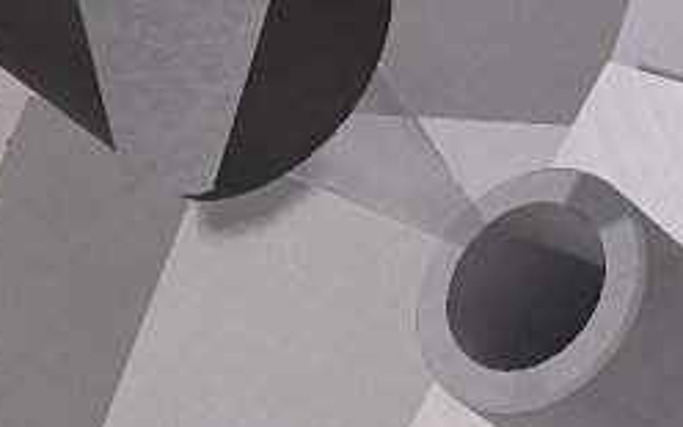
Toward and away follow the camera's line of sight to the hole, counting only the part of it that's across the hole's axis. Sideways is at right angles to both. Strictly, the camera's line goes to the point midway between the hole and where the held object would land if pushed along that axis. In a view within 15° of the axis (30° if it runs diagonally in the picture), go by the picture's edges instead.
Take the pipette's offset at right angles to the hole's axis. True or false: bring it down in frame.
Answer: True

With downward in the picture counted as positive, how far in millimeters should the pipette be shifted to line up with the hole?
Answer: +0.6 mm

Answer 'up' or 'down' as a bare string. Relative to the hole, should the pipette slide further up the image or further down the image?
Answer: down

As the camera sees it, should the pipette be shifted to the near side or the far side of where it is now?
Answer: the near side

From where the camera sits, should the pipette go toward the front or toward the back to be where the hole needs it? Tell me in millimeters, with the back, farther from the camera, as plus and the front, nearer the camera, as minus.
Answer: -1.1 mm

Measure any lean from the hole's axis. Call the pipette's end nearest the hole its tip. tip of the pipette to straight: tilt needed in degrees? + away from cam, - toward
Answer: +3°

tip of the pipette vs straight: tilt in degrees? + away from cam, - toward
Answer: -3°
